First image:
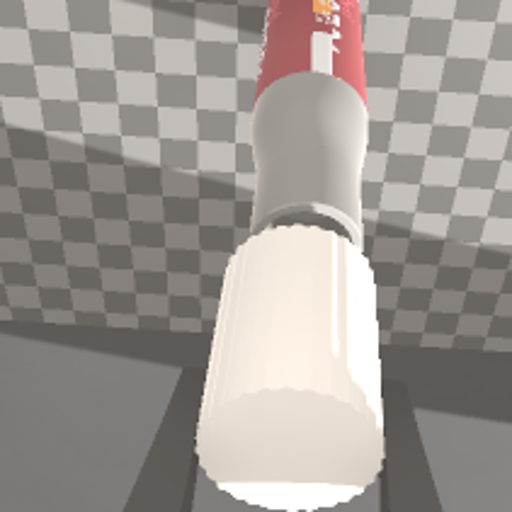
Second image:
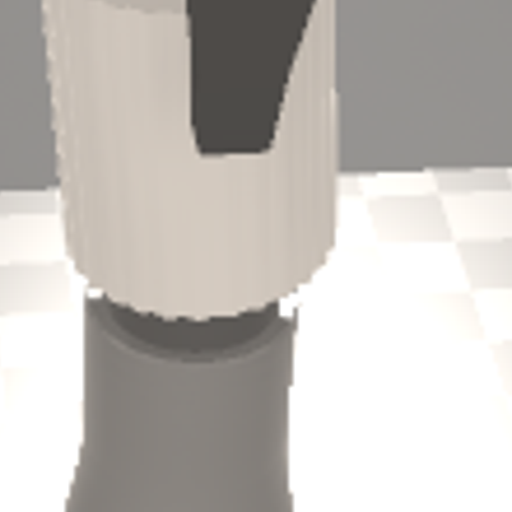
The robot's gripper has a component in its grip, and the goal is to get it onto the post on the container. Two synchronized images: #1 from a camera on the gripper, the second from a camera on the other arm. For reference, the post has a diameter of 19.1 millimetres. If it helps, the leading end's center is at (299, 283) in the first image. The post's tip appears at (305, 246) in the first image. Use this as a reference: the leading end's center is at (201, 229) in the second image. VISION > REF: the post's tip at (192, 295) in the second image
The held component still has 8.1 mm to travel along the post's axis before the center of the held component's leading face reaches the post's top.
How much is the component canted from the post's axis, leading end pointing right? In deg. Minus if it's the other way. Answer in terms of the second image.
4.9

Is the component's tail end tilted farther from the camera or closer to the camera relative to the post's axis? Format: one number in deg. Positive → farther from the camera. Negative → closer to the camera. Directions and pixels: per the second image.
-1.8

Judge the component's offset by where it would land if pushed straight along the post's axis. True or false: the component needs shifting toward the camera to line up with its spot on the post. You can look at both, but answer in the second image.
False

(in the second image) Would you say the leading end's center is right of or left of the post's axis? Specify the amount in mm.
0.5 mm right
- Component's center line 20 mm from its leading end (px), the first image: (293, 383)
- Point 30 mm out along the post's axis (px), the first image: (301, 403)
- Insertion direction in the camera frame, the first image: [0.03, -0.59, 0.81]
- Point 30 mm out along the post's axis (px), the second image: (207, 11)
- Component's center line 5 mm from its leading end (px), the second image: (198, 184)
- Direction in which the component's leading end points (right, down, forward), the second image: [0.06, 0.74, 0.67]
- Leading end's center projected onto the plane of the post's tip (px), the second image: (197, 301)
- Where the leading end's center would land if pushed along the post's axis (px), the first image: (300, 247)

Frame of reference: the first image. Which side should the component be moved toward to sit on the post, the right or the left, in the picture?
right
